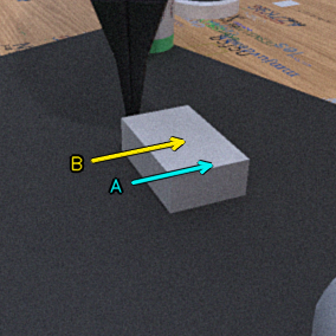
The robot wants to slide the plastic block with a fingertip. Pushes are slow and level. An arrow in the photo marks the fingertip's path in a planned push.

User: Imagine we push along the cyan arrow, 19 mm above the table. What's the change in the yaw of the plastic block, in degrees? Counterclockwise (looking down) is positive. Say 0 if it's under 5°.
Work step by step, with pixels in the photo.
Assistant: The push goes from (133, 182) to (210, 165).
In the photo, it goes mostly right.
The center of mass is at (180, 154). Projected to the push's height, it's at (180, 148).
The push's line passes below the center of mass.
Pushing right, below the center of mass, turns it counterclockwise.
Answer: 36
